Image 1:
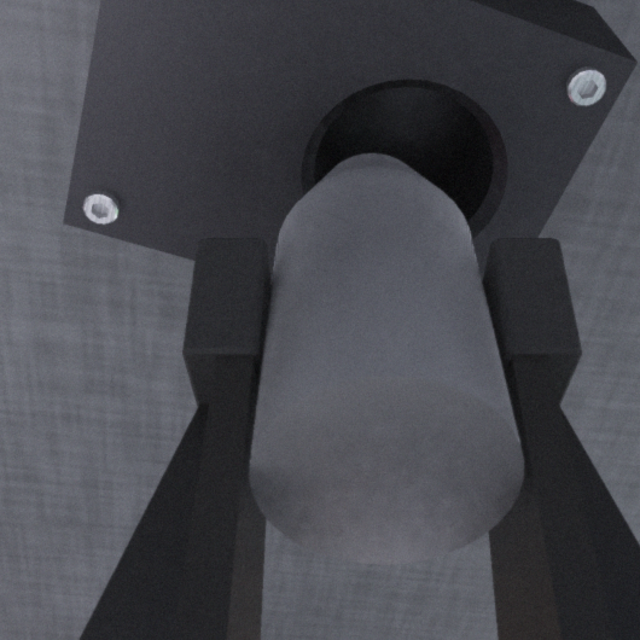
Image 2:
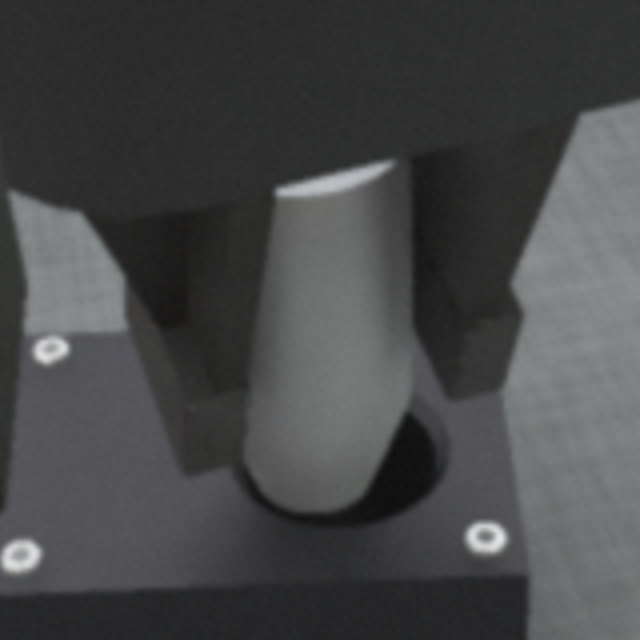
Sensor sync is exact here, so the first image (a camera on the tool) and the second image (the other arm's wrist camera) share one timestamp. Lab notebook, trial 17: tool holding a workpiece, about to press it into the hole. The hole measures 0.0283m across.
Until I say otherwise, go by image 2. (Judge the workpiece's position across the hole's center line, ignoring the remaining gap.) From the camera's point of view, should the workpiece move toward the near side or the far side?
Toward the far side.

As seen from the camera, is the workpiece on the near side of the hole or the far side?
near

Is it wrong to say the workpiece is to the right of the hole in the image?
Yes

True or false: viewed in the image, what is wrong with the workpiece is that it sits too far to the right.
False

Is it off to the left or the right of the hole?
left
